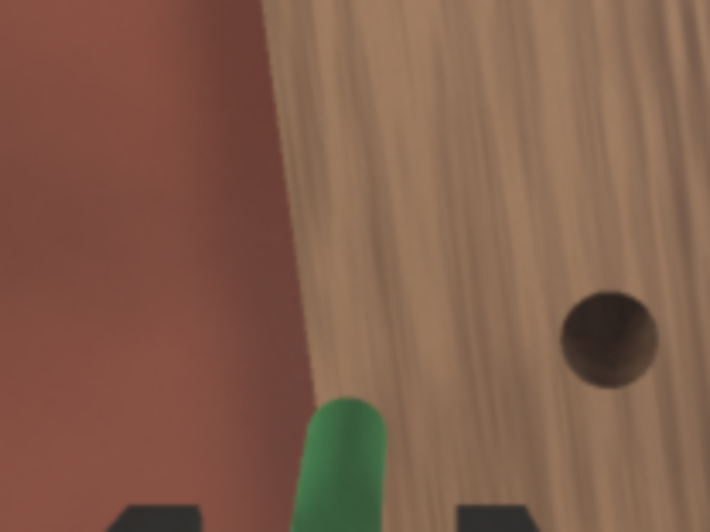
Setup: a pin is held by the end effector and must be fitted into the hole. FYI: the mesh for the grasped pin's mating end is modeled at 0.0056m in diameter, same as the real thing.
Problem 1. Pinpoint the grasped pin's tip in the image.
(347, 436)
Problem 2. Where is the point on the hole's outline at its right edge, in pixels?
(658, 335)
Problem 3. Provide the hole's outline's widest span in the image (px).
98 px
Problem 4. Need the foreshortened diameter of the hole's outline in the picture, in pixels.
97 px
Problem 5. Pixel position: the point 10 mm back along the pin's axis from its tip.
(337, 515)
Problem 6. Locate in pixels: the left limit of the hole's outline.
(560, 344)
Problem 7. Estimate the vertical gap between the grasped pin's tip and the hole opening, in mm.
12 mm
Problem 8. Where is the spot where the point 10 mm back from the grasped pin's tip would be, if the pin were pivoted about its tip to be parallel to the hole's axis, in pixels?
(338, 516)
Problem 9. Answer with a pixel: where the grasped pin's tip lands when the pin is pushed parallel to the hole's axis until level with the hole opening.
(356, 359)
